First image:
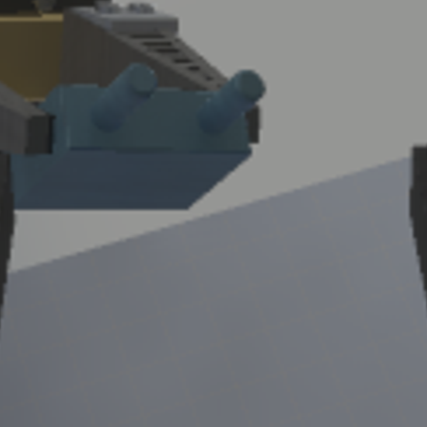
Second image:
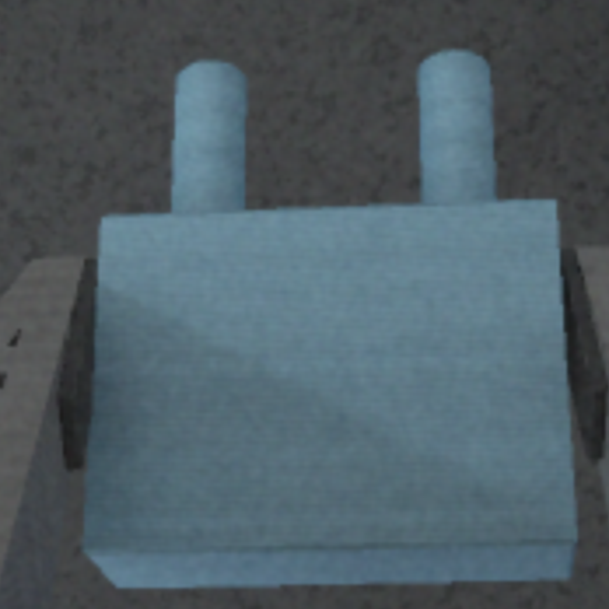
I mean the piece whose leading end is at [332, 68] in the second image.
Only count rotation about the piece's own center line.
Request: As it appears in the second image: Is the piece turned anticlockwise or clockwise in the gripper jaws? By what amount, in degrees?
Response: Anticlockwise, 5°

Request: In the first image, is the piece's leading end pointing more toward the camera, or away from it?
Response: Toward

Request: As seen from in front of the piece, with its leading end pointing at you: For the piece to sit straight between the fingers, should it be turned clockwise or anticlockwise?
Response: Anticlockwise

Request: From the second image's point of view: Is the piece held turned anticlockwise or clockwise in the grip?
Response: Anticlockwise
